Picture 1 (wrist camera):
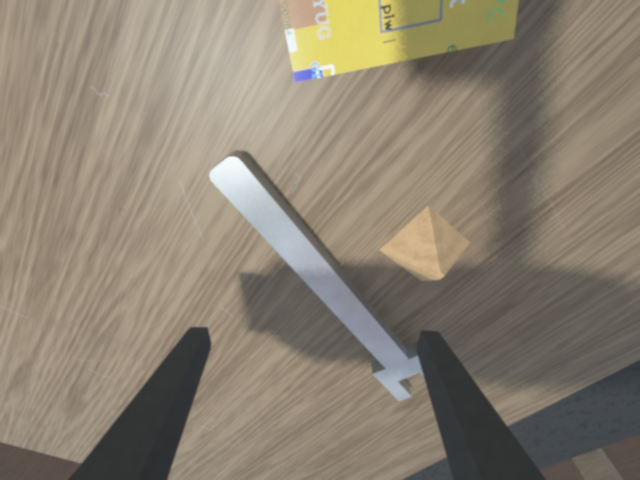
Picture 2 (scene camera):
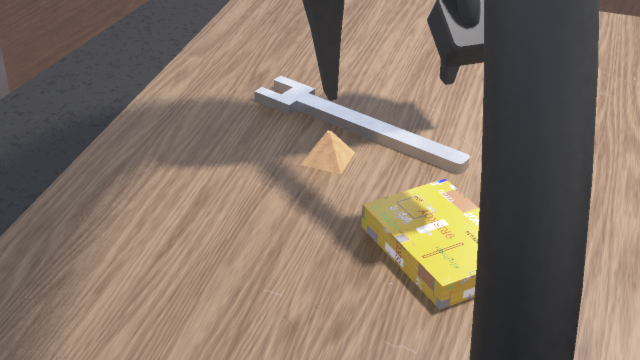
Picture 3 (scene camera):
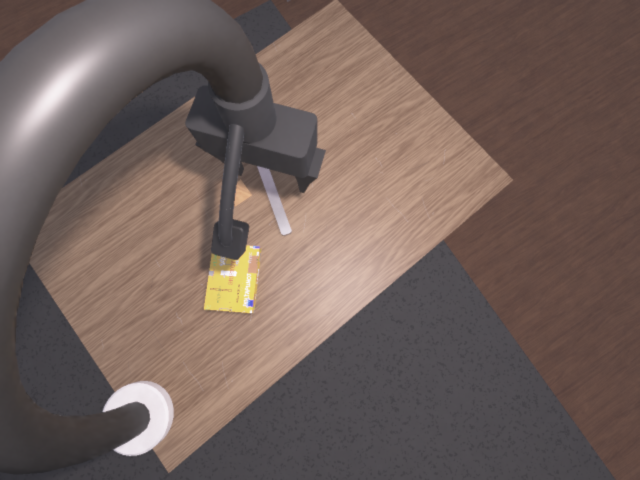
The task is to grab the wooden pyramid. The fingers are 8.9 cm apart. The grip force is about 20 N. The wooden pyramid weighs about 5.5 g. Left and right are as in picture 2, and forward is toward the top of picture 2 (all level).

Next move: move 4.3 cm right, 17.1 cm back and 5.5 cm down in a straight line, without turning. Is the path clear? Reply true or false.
false
